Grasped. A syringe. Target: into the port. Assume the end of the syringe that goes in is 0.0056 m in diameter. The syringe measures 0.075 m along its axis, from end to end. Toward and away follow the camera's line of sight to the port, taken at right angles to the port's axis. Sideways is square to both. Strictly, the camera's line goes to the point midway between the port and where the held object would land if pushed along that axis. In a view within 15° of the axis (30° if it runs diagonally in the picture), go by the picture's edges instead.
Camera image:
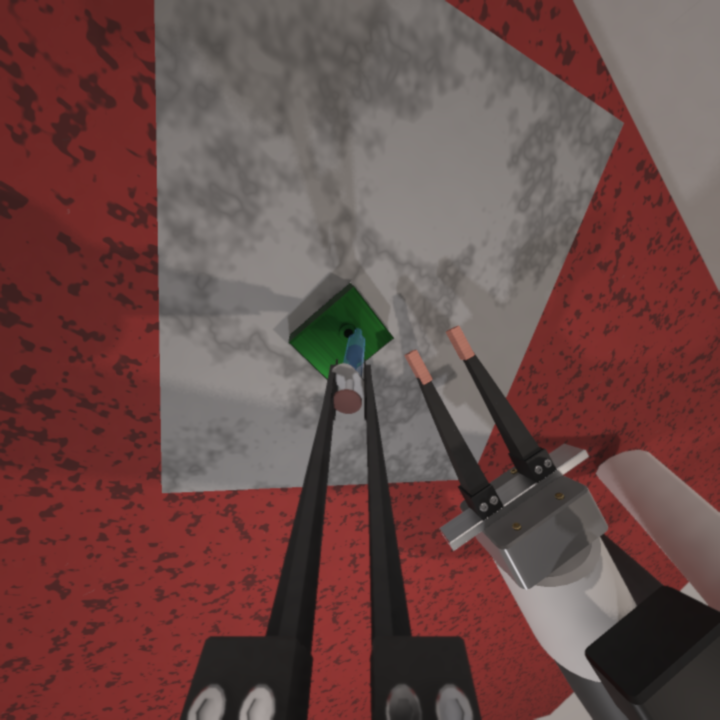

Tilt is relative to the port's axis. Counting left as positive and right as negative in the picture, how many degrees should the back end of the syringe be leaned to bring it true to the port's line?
-16°

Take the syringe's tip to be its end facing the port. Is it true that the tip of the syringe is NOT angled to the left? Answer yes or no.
yes

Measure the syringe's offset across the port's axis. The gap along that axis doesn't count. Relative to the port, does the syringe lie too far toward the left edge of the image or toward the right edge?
It lies too far toward the right edge.

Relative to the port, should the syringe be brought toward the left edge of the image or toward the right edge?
It should be brought toward the left edge.

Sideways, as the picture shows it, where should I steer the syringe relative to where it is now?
Further left
